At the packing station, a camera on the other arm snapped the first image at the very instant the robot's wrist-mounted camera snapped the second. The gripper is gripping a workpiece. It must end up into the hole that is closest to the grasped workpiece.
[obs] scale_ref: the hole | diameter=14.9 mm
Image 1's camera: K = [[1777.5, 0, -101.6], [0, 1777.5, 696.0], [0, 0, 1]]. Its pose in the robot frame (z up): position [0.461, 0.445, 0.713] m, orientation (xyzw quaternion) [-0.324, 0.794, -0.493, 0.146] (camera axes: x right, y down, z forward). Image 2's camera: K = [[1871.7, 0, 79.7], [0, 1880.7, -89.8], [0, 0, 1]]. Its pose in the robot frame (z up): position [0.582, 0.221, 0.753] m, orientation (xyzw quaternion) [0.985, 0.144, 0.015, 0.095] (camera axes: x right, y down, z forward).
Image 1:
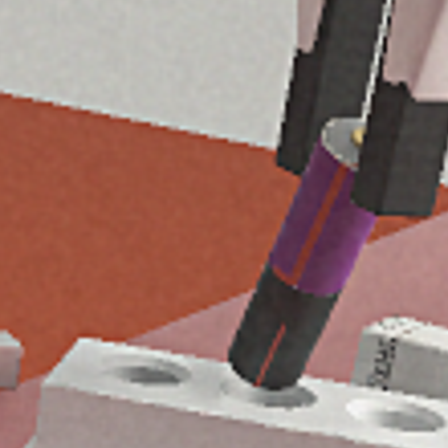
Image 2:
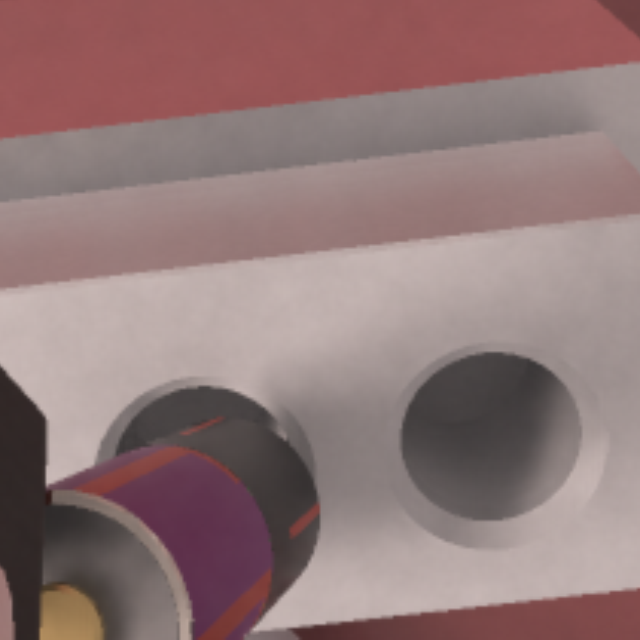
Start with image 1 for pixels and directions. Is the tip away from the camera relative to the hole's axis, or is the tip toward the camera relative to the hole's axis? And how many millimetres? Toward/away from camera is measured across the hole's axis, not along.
away, 0.3 mm

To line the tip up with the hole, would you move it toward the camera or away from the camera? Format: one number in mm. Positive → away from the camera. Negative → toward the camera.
-0.3
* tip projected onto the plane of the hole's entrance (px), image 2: (225, 480)
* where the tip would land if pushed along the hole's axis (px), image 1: (259, 389)
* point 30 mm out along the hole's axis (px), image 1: (299, 231)
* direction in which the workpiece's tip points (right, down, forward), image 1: [-0.17, 0.58, 0.80]
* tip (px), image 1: (264, 364)
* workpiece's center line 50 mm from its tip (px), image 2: (61, 630)
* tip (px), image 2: (230, 511)

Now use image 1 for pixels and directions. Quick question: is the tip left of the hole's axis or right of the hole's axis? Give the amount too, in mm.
left, 1.7 mm
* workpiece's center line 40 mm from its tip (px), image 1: (342, 192)
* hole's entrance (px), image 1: (268, 391)

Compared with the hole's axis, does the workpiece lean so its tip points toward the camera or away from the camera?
away

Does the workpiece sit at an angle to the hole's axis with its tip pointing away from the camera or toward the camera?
away
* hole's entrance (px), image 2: (204, 480)

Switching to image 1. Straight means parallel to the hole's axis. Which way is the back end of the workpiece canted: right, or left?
It's canted right.

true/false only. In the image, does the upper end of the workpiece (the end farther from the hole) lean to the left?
false
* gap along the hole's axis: 4.9 mm

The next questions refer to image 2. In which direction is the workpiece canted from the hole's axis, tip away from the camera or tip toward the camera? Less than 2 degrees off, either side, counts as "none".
away

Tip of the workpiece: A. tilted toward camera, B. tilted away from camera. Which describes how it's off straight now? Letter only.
B
